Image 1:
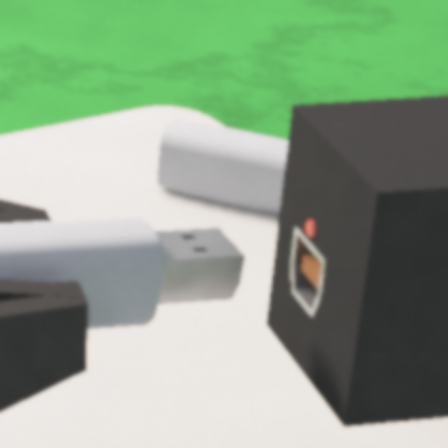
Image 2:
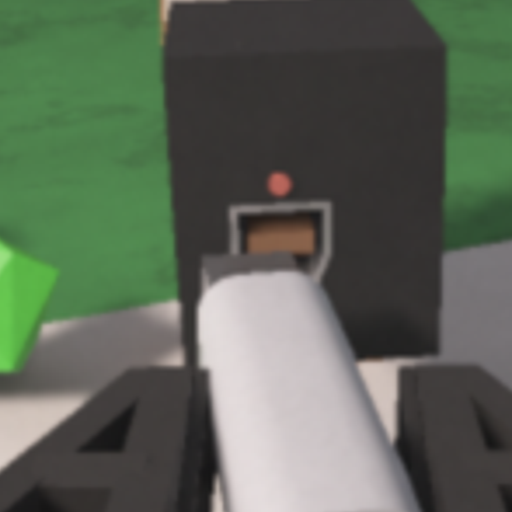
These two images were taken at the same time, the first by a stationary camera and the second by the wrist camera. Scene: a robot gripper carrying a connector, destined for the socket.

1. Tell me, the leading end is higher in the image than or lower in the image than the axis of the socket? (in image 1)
Higher
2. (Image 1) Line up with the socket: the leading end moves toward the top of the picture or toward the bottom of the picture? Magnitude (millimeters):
Down, 1.9 mm
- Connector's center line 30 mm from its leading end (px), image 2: (296, 456)
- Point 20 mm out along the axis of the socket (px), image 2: (296, 344)
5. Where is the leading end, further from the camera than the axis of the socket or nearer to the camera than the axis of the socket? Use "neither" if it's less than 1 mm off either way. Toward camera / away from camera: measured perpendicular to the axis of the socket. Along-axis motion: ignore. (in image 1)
Further
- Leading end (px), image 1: (229, 265)
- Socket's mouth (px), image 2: (281, 246)
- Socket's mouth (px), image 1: (306, 274)
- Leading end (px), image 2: (247, 289)
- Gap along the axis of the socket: 9.3 mm
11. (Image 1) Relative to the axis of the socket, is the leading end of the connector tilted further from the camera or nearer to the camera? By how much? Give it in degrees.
Further, 6 deg
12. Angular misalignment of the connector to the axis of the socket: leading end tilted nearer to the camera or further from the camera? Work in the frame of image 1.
Further
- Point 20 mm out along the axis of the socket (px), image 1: (161, 285)
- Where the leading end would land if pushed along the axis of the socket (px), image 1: (295, 260)
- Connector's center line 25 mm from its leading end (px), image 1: (53, 276)
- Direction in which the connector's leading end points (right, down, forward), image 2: [-0.15, -0.39, 0.91]
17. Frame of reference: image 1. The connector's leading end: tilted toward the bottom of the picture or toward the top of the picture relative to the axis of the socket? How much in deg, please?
Down, 1 deg
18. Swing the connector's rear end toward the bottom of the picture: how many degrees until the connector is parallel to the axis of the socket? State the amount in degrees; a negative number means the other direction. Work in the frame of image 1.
+1
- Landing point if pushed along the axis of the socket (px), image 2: (244, 247)
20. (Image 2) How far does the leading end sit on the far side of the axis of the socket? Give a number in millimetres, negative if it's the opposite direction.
-0.4
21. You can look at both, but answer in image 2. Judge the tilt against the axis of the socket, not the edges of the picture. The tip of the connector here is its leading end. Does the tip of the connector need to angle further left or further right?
Further right
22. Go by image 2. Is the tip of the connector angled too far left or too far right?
Too far left
